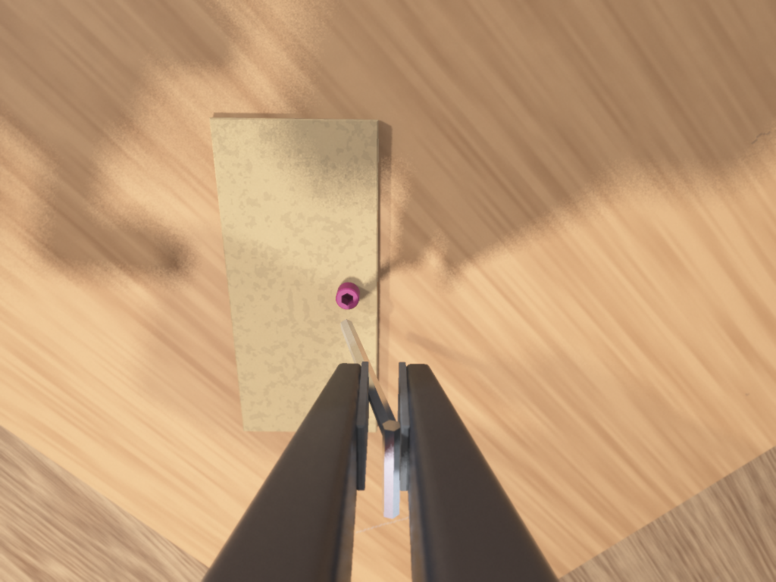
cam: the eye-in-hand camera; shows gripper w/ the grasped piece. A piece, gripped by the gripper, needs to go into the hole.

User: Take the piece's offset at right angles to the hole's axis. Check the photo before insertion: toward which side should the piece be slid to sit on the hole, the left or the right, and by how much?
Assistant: The left, 1.1 mm

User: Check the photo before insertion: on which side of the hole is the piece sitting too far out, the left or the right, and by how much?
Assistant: The right, 1.1 mm

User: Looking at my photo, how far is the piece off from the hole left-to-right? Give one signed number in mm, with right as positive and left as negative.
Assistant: +1.1 mm

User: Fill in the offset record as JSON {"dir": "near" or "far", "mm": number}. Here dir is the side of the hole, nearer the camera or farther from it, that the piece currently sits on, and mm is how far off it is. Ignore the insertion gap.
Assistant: {"dir": "far", "mm": 6.0}

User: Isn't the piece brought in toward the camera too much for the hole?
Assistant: No

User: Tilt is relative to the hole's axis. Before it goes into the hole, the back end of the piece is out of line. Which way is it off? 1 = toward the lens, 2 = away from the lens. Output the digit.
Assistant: 1

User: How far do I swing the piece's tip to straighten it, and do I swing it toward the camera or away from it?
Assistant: 4°, toward the camera

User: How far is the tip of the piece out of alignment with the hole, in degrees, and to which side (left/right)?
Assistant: 13 degrees, left

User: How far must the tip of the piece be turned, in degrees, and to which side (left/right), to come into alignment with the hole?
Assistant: 13 degrees, right

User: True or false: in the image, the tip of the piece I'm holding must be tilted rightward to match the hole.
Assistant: True
